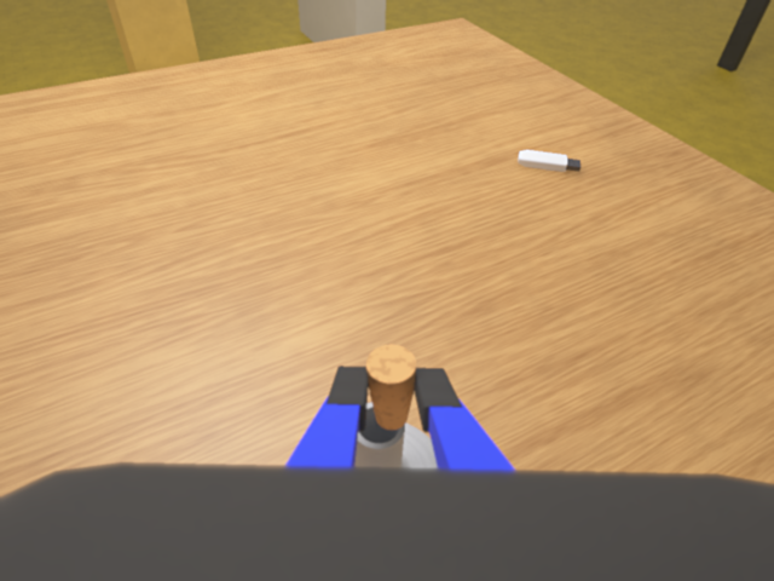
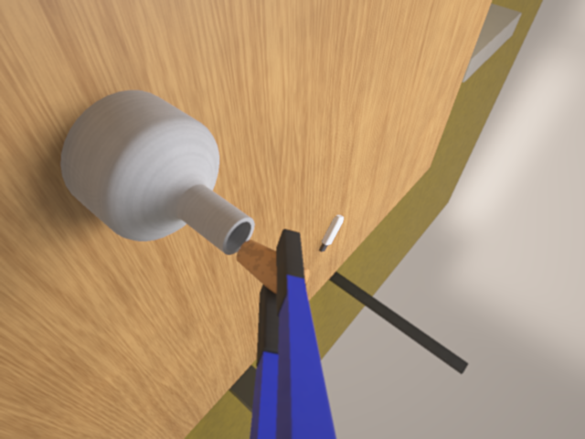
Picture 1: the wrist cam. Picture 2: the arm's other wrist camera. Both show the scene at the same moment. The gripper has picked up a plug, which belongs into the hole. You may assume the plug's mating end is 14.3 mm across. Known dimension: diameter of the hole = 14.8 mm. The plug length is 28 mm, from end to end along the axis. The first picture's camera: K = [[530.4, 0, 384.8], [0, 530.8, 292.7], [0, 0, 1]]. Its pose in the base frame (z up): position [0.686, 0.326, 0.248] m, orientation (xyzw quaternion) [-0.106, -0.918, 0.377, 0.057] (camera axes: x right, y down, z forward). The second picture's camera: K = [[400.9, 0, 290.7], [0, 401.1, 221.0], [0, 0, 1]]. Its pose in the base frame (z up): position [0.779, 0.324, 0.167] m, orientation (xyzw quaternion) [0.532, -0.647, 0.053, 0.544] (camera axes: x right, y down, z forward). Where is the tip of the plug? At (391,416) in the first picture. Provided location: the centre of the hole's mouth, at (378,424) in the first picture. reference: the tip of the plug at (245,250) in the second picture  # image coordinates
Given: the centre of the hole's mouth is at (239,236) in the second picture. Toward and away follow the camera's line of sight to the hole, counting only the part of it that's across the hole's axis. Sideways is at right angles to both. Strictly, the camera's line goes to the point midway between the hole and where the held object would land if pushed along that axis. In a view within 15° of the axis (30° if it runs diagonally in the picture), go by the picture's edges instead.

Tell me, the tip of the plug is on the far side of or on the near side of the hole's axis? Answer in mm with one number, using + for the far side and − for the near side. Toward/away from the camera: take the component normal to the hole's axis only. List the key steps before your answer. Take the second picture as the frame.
The second picture: leading end at (245,250), hole at (239,236)
The first picture: leading end at (391,416), hole at (378,424)
Let g be the gap along the axis, d the offset away from the second picture's camera, and s the offset downward in the second picture
s ≈ 3.2 mm
In the second picture it looks 5.6 mm out along the axis: 0.88 g + 0.48 d - 0.01 s = 5.6
In the first picture it looks 4.5 mm across the axis (right is positive): 0.61 d + 0.79 s = 4.5
Solving: g = 4.6 mm, d = 3.2 mm
=> 3.2

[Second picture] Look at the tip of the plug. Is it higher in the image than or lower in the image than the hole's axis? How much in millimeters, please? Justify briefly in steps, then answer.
Leading end at (245,250), hole at (239,236)
Gap along the axis ≈ 4.7 mm
Pushed straight in, it lands at (237,244)
Its miss has a component of 7.7 px toward the bottom of the picture
Scale that way ≈ 2.38 px/mm
Offset = 7.7 / 2.38 = 3.2 mm
=> Lower, 3.2 mm

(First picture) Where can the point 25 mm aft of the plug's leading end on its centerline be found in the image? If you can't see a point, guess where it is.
(391,369)

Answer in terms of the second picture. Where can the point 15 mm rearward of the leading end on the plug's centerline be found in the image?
(272,268)

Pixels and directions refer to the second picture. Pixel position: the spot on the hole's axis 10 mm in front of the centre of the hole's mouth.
(256,249)

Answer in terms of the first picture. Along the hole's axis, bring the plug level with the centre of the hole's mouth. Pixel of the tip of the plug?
(391,423)
